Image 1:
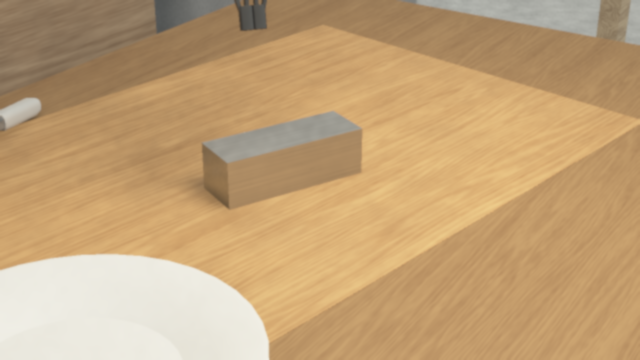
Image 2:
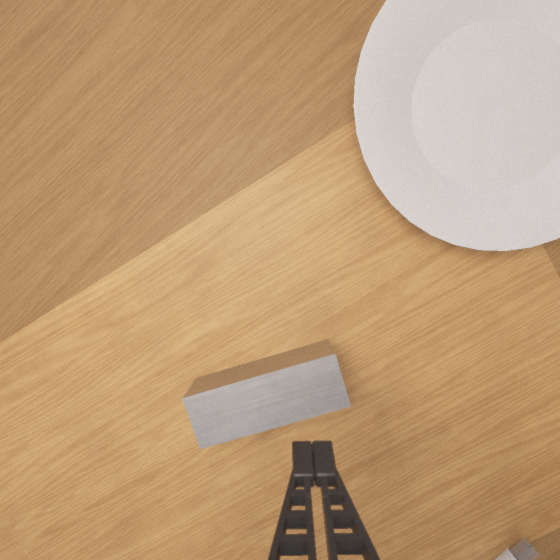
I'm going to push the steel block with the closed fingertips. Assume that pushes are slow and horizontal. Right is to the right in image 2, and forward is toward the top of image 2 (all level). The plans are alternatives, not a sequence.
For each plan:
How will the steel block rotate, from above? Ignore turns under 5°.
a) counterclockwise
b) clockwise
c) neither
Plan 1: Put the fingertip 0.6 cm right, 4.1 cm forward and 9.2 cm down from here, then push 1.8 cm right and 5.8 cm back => b
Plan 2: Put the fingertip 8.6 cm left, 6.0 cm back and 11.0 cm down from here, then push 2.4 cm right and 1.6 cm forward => c
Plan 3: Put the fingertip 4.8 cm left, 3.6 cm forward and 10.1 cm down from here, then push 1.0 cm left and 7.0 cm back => a
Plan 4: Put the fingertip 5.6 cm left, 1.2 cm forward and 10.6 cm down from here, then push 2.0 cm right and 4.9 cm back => a
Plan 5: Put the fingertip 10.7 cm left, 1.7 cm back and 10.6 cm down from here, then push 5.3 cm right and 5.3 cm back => a
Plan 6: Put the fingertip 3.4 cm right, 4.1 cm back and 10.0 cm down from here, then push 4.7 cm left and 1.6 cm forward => a
